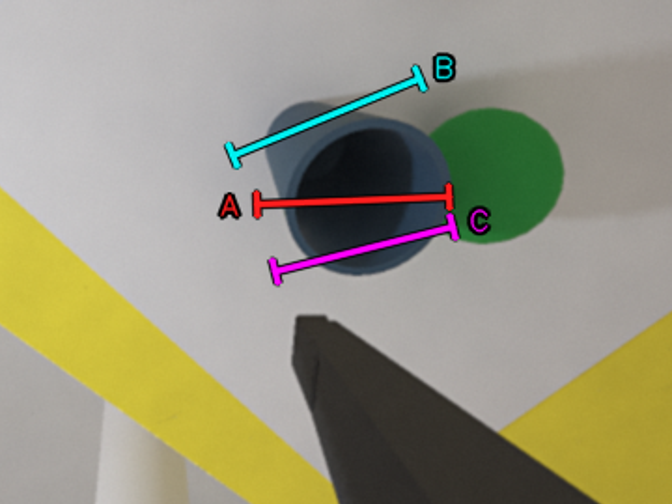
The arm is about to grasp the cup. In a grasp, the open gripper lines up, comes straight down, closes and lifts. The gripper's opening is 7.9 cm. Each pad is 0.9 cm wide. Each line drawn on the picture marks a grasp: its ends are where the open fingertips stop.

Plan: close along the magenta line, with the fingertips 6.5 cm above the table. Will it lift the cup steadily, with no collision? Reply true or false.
false
